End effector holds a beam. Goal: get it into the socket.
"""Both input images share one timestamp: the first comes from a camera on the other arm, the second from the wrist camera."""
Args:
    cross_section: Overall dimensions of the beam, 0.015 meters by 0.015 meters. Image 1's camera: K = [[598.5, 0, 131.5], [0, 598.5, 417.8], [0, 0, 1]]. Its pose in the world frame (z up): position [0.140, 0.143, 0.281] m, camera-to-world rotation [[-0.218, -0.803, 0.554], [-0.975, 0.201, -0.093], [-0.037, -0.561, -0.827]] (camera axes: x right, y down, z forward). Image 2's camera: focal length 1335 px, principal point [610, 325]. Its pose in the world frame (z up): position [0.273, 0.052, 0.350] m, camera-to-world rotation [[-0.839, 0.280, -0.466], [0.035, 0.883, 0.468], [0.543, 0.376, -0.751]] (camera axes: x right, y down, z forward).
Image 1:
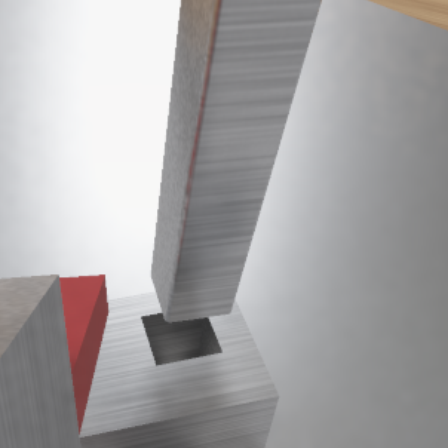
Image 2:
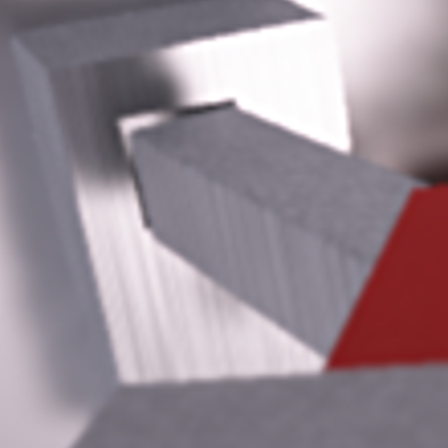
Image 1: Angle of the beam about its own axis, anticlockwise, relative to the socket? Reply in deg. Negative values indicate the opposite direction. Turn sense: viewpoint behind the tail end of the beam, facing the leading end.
0
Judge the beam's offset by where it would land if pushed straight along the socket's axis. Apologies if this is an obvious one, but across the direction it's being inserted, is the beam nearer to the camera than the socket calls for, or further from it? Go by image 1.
further
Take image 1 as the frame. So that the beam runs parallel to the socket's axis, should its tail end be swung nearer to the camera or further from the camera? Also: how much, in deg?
3° further
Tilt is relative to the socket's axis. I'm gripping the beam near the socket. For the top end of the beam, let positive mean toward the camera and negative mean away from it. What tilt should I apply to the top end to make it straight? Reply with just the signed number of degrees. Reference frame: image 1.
-3
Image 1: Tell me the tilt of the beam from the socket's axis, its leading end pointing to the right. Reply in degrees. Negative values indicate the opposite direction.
-5
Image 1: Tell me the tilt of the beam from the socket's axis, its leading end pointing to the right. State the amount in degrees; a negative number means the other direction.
-5
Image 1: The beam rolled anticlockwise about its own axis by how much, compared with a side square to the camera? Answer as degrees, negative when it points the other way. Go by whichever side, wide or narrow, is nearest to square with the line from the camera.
24
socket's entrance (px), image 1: [180, 334]
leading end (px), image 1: [190, 292]
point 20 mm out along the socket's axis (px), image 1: [183, 268]
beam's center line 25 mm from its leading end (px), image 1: [208, 198]
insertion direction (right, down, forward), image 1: [0.04, 0.56, 0.83]
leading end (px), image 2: [198, 173]
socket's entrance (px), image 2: [190, 163]
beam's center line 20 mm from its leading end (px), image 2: [261, 208]
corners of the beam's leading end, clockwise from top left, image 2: [126, 130], [242, 103], [264, 214], [153, 244]
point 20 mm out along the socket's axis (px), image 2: [240, 209]
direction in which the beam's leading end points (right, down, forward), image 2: [-0.60, -0.29, 0.75]
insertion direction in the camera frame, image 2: [-0.54, -0.38, 0.75]
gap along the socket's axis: 10.8 mm
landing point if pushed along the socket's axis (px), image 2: [173, 150]
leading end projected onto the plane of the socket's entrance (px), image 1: [188, 326]
